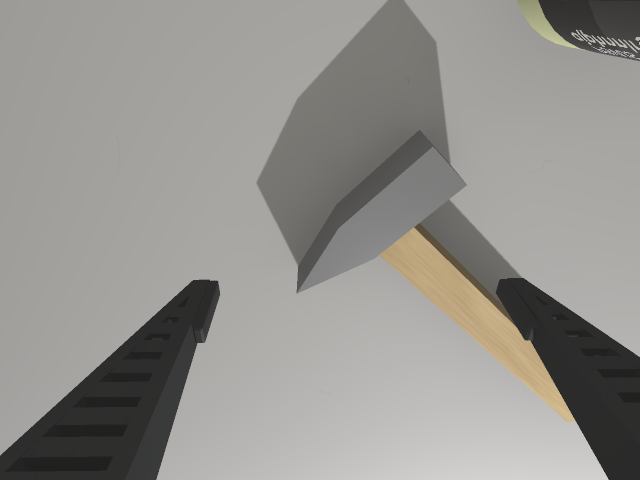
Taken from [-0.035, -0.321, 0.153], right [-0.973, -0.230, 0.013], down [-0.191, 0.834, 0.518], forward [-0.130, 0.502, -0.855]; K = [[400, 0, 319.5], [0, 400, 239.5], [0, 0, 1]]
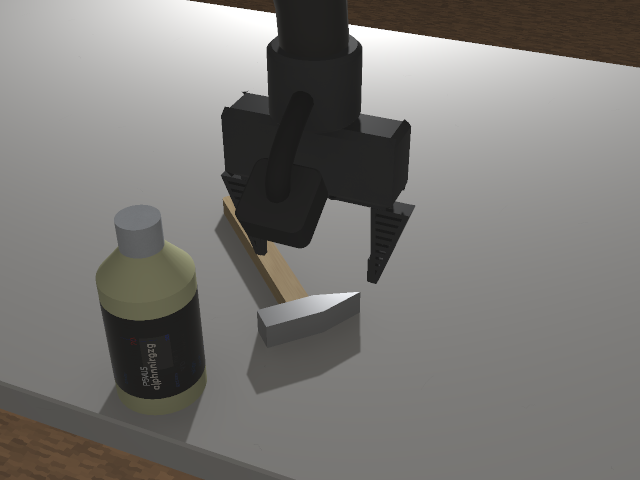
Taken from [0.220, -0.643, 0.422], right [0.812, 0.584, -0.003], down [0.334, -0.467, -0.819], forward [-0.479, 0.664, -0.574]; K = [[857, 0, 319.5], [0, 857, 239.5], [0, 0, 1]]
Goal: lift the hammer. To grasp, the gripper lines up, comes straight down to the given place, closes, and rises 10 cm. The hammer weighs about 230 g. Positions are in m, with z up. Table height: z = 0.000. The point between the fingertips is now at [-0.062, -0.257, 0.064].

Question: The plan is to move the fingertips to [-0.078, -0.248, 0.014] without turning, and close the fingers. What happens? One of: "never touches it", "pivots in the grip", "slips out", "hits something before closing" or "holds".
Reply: holds
